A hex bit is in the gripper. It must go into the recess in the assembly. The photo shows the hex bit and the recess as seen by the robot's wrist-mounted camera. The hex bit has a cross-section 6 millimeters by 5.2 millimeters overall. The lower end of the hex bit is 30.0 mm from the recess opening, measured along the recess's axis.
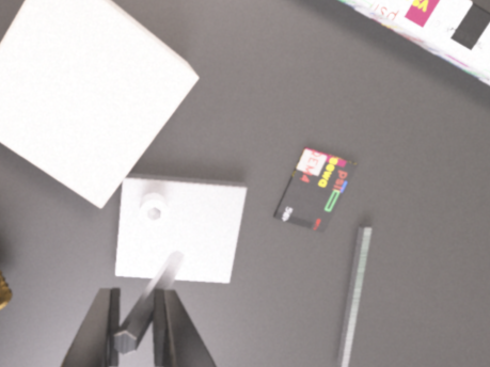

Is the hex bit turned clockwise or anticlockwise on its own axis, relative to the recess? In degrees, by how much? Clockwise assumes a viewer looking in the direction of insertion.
3° anticlockwise
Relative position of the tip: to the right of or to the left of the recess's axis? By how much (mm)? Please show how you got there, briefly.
Tip at (177, 257), recess at (154, 213)
Gap along the axis ≈ 30.0 mm
Pushed straight in, it lands at (171, 223)
Its miss has a component of 15.3 px to the right
Scale that way ≈ 2.52 px/mm
Offset = 15.3 / 2.52 = 6.1 mm
So: 6.1 mm right
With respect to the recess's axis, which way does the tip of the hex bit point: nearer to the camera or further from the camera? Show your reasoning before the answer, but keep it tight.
Tip at (177, 257)
50 mm back along its center line: (148, 304)
If it were straight, that would be at (192, 340)
The difference has a component of 37.1 px nearer to the camera
At about 3.13 px/mm, that's 37.1 / 3.13 = 11.9 mm
Its rear end leans asin(11.9 / 50) = 14° that way, so its tip points further from the camera
So: Further
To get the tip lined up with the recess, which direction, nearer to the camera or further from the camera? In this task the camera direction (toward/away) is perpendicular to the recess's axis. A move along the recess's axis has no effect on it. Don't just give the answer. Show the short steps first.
Tip at (177, 257), recess at (154, 213)
Gap along the axis ≈ 30.0 mm
Pushed straight in, it lands at (171, 223)
Its miss has a component of 12.4 px further from the camera
Scale that way ≈ 2.33 px/mm
Offset = 12.4 / 2.33 = 5.3 mm
So: Nearer
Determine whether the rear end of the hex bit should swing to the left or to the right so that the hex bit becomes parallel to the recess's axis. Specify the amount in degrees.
12° right
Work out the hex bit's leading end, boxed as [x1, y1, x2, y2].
[169, 249, 184, 265]
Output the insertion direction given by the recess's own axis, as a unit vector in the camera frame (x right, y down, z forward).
[-0.05, -0.47, 0.88]
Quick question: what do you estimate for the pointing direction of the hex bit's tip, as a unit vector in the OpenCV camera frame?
[0.19, -0.27, 0.94]
